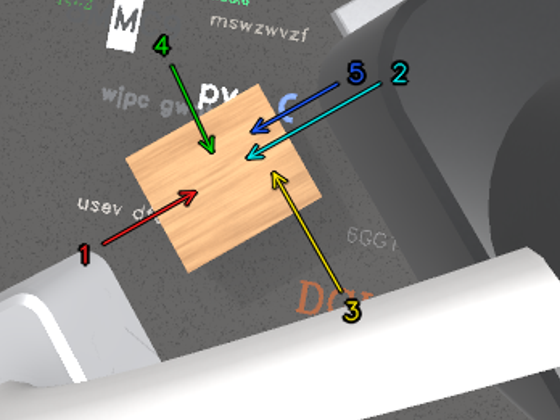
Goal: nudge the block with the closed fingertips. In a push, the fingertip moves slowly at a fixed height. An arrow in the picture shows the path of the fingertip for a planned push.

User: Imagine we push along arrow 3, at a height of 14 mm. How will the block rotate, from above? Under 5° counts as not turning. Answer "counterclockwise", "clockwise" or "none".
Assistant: counterclockwise
